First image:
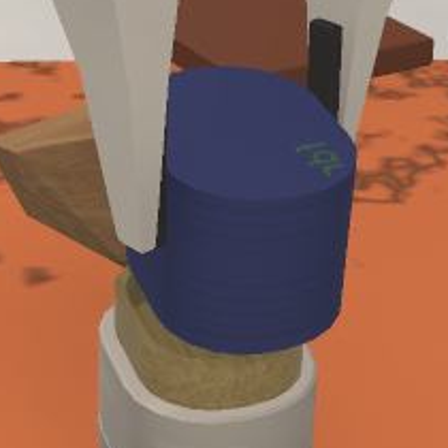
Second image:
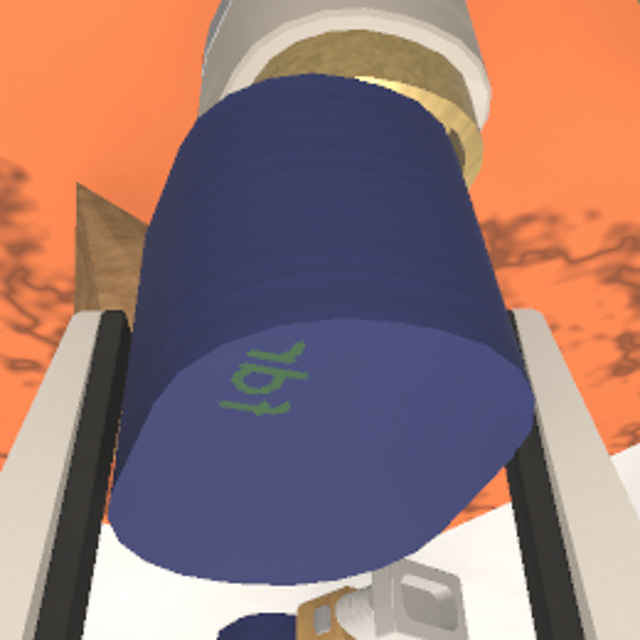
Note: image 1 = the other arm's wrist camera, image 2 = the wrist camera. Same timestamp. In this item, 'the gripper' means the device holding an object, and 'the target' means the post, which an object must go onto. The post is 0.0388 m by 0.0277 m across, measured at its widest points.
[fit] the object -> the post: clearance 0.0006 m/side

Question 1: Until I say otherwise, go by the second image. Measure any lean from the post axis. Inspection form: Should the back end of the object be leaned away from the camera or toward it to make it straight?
The back end should be leaned 5° away from the camera.
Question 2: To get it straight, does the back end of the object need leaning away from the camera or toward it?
Away from the camera
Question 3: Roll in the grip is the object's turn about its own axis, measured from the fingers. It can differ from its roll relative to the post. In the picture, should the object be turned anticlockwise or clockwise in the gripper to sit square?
anticlockwise
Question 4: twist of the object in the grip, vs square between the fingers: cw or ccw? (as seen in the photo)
cw
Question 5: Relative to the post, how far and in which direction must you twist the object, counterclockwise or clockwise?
Twist it 2° clockwise.
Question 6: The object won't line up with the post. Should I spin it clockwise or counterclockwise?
Spin it 2° clockwise.
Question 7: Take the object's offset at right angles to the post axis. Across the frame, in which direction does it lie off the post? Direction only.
left
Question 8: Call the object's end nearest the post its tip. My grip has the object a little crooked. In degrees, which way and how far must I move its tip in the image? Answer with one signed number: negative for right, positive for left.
-3°
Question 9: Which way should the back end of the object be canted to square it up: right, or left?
It should be canted left.
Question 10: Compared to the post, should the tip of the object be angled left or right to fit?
Right.
